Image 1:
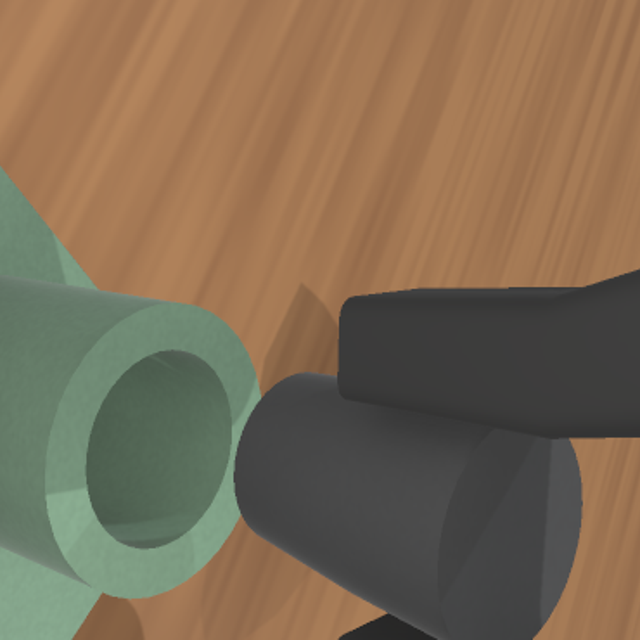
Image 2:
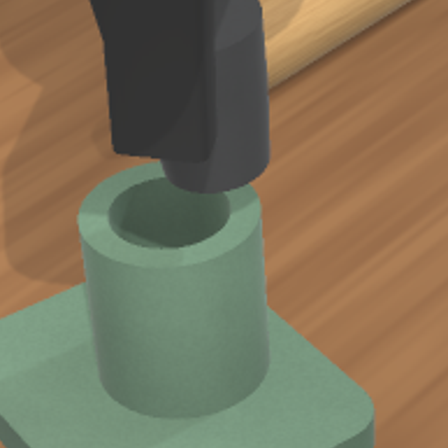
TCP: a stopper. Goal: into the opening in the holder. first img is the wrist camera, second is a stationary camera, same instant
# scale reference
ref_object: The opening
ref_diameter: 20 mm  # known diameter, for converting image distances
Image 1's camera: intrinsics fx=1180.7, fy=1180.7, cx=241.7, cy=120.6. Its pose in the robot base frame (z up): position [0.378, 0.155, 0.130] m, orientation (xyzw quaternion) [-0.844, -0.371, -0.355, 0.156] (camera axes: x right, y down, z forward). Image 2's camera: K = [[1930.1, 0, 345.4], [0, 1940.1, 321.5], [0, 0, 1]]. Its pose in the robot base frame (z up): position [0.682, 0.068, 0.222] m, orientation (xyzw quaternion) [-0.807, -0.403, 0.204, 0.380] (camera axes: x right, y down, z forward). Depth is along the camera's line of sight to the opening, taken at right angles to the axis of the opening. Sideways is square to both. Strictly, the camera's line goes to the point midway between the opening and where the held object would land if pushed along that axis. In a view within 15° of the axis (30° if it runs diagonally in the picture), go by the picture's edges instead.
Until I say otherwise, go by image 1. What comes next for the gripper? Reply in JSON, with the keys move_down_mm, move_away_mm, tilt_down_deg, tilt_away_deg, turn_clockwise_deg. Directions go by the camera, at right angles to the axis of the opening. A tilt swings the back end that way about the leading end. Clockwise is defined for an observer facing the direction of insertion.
{"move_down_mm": 2.7, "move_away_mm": -8.1, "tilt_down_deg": -4, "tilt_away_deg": 2, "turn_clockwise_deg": 0}
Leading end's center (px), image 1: (296, 456)
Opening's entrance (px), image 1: (163, 448)
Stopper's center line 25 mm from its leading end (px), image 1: (502, 531)
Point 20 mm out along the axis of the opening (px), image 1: (310, 491)
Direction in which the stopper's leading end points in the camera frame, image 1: [-0.67, -0.04, 0.74]
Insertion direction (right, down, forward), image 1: [-0.71, 0.00, 0.70]
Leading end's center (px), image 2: (216, 160)
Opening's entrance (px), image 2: (169, 211)
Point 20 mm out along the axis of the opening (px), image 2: (159, 106)
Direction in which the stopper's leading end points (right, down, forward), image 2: [0.09, 0.75, 0.65]
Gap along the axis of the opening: 10.7 mm
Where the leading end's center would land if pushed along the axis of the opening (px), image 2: (220, 215)
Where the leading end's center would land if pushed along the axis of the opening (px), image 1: (222, 436)
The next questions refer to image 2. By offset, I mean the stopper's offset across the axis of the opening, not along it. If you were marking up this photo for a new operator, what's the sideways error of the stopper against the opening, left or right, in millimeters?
Right, 8.2 mm
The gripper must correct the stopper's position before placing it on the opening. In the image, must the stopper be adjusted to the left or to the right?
To the left
